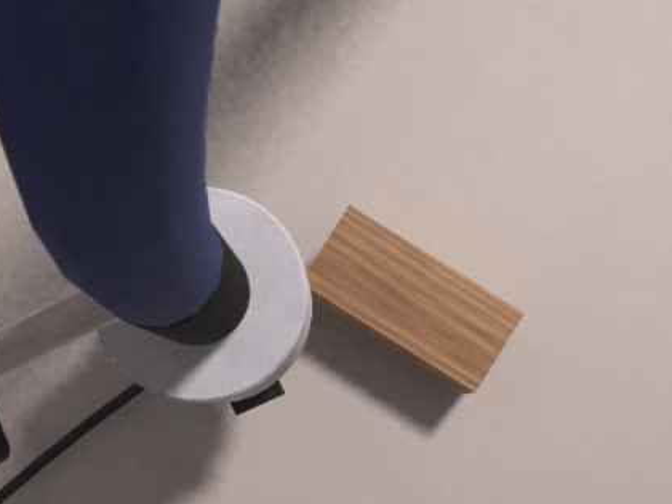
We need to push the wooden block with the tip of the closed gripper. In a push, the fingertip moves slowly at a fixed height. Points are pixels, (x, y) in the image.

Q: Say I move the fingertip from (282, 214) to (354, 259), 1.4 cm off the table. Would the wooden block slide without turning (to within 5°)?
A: Yes.
